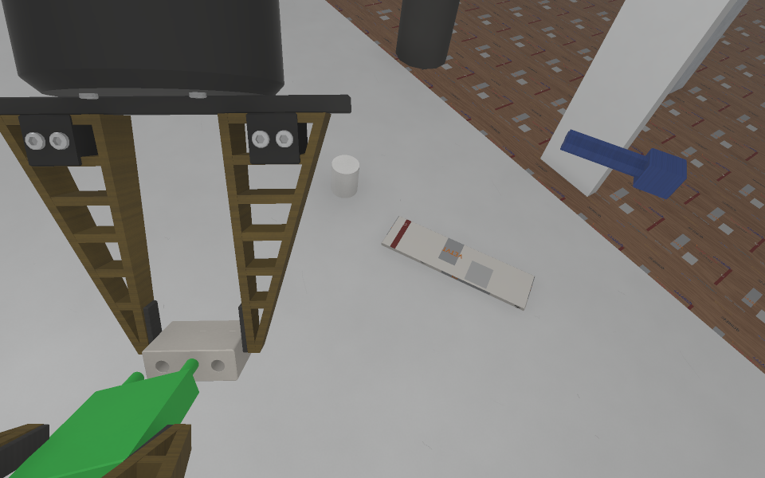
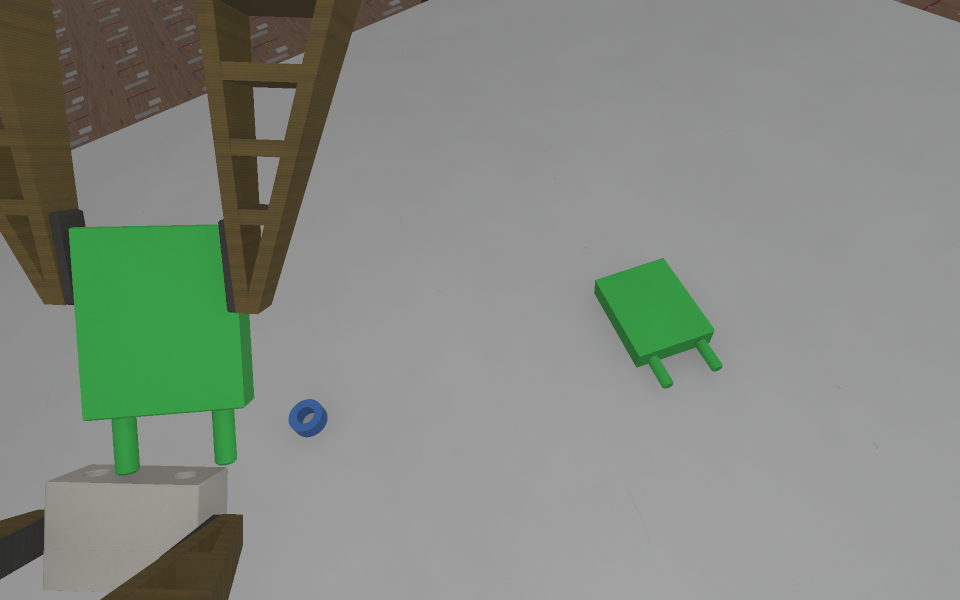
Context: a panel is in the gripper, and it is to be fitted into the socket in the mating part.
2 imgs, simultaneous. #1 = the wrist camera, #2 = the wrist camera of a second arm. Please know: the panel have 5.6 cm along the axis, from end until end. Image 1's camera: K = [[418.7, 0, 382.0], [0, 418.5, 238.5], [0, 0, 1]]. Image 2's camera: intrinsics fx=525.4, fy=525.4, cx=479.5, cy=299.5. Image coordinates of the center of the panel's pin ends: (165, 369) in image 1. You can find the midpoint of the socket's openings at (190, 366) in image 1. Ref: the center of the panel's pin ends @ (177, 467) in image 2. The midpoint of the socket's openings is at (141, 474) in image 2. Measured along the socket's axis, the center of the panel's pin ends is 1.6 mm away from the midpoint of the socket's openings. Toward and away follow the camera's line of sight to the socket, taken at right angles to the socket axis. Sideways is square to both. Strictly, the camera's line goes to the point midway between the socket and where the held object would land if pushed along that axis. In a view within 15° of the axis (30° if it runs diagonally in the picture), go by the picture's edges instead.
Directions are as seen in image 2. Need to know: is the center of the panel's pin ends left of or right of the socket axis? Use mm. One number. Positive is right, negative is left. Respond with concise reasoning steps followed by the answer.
Tip at (177, 467), socket at (141, 474)
Gap along the axis ≈ 1.6 mm
Pushed straight in, it lands at (177, 474)
Its miss has a component of 37.1 px right
Scale that way ≈ 5.02 px/mm
Offset = 37.1 / 5.02 = 7.4 mm
Answer: 7.4
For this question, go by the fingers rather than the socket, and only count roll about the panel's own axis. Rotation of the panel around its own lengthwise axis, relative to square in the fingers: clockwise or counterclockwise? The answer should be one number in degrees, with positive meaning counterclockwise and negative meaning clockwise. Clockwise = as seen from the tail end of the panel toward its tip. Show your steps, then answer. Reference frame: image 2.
Across its tip, its midline runs from (116, 473) to (236, 461)
Square in the fingers, that would run from (123, 469) to (232, 465)
So it's rolled about 12° counterclockwise
Answer: 12
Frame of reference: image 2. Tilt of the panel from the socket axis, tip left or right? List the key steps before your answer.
Tip at (177, 467)
50 mm back along its center line: (163, 255)
If it were straight, that would be at (182, 255)
The difference has a component of 18.3 px left
At about 4.95 px/mm, that's 18.3 / 4.95 = 3.7 mm
Its tail end leans asin(3.7 / 50) = 4° that way, so its tip points right
Answer: right
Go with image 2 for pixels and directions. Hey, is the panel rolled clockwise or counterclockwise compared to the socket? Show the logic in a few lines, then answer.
Across its tip, its midline runs from (116, 473) to (236, 461)
Matched to the socket, that would run from (124, 469) to (232, 466)
So it's rolled about 12° counterclockwise
Answer: counterclockwise
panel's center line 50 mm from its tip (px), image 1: (83, 471)
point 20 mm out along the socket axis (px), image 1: (164, 400)
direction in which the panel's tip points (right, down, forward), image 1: [-0.07, -0.24, 0.97]
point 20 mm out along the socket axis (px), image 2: (142, 389)
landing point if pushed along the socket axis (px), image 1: (167, 367)
